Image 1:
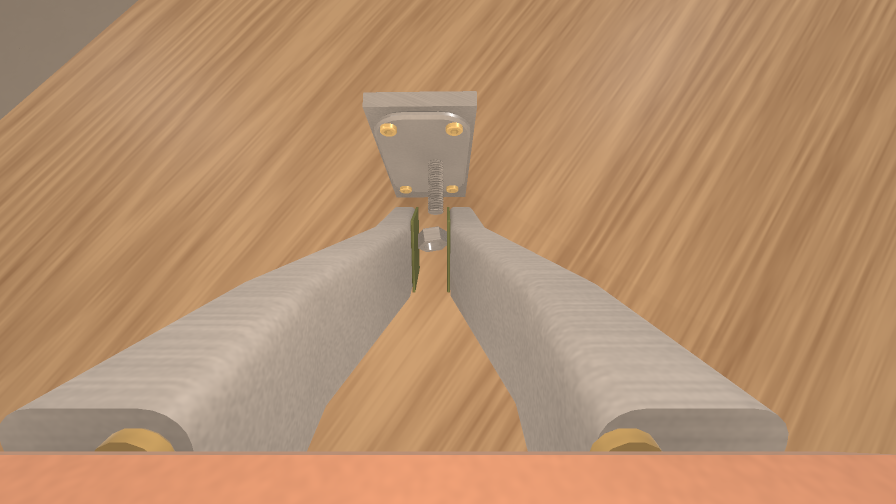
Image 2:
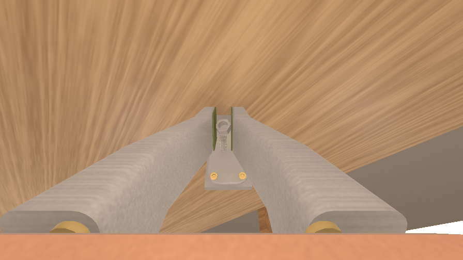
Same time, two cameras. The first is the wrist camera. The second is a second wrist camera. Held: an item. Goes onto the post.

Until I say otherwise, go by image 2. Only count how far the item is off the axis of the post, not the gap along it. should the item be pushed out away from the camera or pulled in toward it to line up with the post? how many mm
pushed out away from the camera, 2.9 mm

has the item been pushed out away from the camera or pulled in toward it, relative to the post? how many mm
pulled in toward the camera, 2.9 mm

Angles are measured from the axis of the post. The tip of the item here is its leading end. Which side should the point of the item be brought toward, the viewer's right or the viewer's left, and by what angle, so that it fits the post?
The viewer's left, 9°

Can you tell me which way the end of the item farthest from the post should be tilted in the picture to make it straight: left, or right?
Right

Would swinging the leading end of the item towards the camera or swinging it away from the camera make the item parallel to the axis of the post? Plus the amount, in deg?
9° towards

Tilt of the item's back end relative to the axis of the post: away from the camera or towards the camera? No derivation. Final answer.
Towards

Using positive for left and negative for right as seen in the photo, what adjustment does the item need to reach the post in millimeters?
+1.3 mm

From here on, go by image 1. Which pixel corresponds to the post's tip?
(435,212)

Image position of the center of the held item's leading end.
(431,233)

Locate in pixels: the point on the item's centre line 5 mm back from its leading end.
(433,245)

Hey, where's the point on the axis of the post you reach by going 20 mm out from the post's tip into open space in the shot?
(435,265)

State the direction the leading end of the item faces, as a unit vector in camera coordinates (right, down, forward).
[-0.16, -0.90, 0.40]

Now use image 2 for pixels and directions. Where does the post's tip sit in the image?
(222,133)

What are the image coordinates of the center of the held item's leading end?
(224,128)

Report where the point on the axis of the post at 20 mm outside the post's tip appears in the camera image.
(221,114)

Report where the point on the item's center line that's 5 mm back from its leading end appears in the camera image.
(222,125)

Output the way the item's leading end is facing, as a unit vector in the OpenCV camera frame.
[0.16, 0.53, 0.83]

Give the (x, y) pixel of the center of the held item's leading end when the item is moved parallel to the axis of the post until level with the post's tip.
(224,136)

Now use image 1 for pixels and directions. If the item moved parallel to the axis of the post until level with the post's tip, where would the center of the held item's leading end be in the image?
(431,209)

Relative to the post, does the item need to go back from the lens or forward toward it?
Back from the lens, 2.8 mm.

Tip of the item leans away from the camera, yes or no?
Yes

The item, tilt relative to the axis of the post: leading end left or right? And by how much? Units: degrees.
9° left

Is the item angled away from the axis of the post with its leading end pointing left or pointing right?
Left
